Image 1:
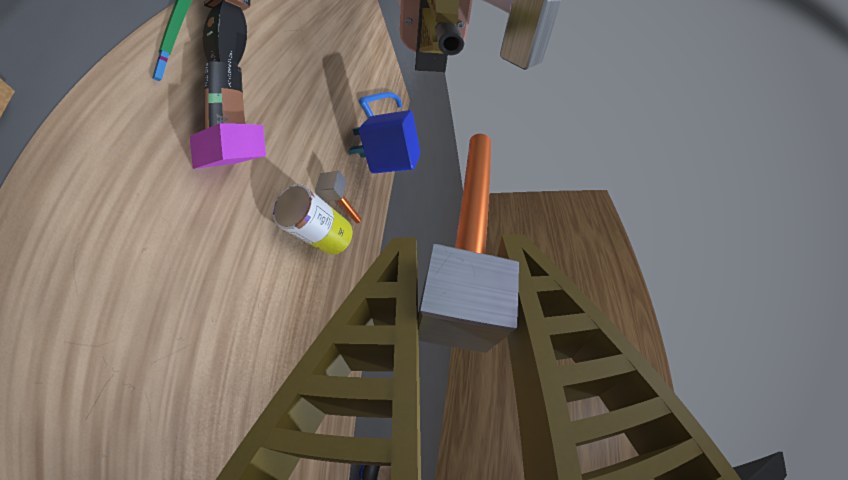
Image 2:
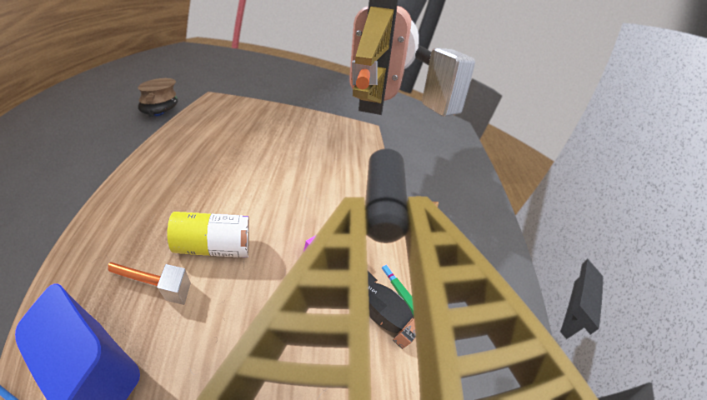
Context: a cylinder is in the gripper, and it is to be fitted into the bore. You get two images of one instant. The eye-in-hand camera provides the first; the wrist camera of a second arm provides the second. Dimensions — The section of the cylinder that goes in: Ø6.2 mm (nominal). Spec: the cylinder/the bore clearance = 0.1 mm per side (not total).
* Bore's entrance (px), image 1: [451, 44]
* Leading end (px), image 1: [480, 142]
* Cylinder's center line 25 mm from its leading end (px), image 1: [474, 207]
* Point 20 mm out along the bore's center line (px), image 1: [457, 61]
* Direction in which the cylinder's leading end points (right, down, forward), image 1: [0.18, -0.81, 0.56]
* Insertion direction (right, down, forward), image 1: [-0.03, -0.81, 0.59]
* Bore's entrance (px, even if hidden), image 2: [386, 162]
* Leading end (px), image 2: [362, 83]
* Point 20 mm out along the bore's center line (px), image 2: [385, 128]
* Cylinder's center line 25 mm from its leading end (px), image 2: [363, 76]
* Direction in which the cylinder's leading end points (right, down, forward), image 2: [-0.07, 0.57, -0.82]
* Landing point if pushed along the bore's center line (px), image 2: [350, 149]
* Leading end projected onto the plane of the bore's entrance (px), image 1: [458, 68]

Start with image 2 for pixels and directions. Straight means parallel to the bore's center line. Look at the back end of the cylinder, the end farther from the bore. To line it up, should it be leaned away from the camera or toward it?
Toward it

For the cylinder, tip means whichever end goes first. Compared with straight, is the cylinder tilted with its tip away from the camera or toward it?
It's tilted with its tip toward the camera.

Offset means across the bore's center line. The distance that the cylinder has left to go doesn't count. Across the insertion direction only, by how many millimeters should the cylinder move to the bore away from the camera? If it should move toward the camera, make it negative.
+4 mm

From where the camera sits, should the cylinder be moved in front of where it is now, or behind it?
behind

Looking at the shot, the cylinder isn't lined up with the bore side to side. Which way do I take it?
Right

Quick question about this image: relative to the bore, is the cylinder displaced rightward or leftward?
It's displaced leftward.

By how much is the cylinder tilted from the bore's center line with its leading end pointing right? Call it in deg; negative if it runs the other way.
+1
